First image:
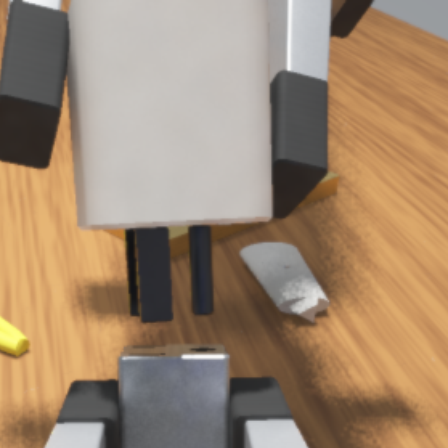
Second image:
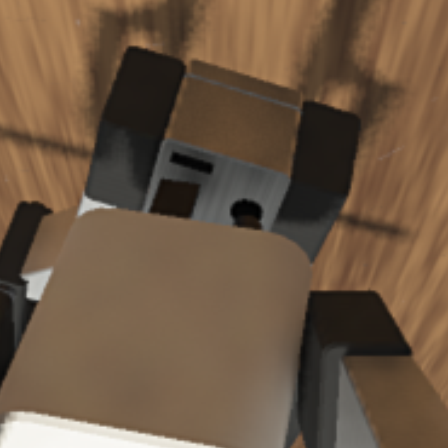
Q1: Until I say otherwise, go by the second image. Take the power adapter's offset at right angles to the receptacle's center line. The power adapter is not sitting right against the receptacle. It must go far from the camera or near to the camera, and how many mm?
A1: Far from the camera, by 1.8 mm.
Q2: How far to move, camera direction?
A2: 1.8 mm away from the camera.
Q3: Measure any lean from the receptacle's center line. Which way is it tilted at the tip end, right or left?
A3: right
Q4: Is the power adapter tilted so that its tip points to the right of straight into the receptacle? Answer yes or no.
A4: yes
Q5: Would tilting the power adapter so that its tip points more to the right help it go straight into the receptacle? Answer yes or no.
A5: no
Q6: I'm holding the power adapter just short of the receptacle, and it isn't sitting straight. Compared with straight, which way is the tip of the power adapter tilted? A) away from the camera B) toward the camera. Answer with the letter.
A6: B
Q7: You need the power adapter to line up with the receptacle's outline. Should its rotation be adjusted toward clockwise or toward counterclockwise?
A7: It should be adjusted toward clockwise.
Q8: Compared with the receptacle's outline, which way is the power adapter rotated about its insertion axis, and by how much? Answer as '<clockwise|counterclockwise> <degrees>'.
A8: counterclockwise 13
